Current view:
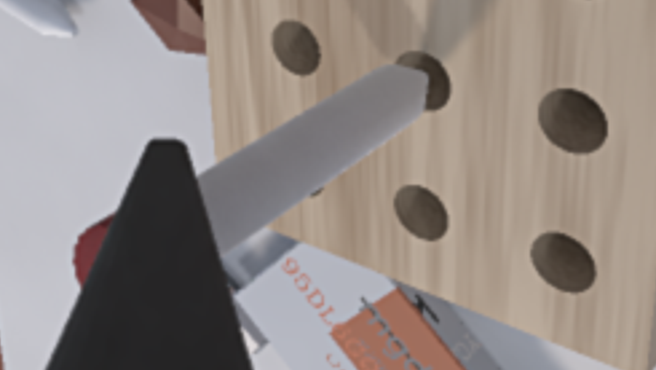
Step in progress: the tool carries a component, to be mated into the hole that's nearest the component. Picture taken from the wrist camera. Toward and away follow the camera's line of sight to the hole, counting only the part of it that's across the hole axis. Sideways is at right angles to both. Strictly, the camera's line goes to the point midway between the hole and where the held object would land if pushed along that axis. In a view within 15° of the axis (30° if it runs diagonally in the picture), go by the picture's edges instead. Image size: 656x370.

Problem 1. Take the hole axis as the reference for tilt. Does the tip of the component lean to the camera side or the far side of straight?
It leans to the far side, by 8°.
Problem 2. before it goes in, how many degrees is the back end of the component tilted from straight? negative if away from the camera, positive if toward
+8°
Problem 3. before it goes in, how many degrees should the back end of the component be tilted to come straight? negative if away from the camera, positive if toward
-8°
